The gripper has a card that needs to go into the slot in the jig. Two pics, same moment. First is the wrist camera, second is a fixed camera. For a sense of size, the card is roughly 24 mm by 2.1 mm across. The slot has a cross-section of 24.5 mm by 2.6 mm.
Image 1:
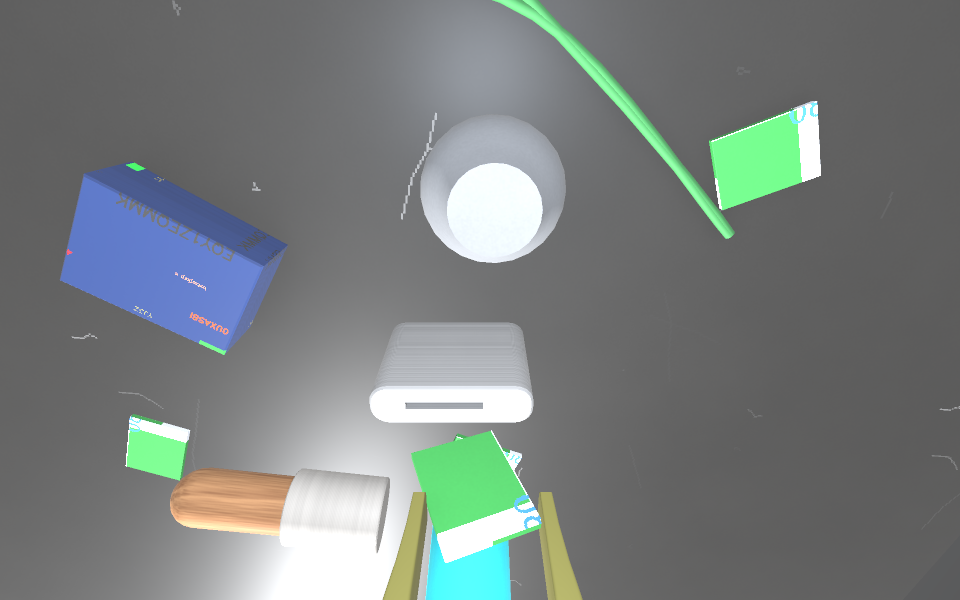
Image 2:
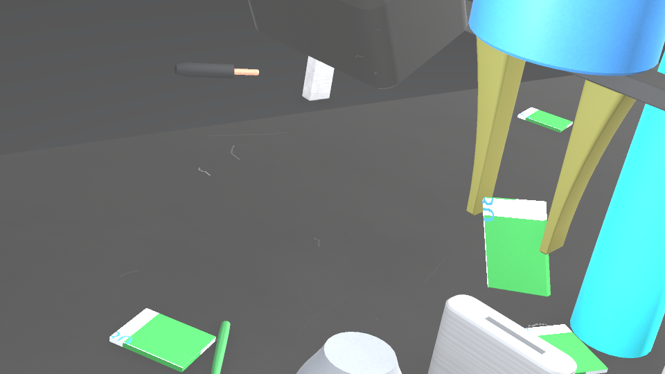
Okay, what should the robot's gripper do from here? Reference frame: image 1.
Swing the card's rear end 21.3 degrees left, pivoting on its leading end. Move the card 3.6 mm left. Then slide it straight in.
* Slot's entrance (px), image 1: (444, 405)
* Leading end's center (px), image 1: (452, 443)
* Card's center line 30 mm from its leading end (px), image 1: (492, 534)
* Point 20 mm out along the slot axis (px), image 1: (438, 453)
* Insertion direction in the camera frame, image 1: [0.00, -0.45, 0.89]
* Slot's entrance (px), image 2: (514, 334)
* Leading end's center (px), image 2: (518, 291)
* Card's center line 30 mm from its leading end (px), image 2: (513, 205)
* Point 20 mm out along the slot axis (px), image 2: (529, 286)
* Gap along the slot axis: 15.7 mm
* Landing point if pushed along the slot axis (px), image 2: (507, 329)
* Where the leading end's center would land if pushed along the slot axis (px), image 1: (455, 407)

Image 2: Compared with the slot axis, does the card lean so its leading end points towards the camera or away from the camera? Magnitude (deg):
Towards, 11.2 degrees

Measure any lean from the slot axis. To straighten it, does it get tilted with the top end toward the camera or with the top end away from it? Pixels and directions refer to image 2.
Top toward
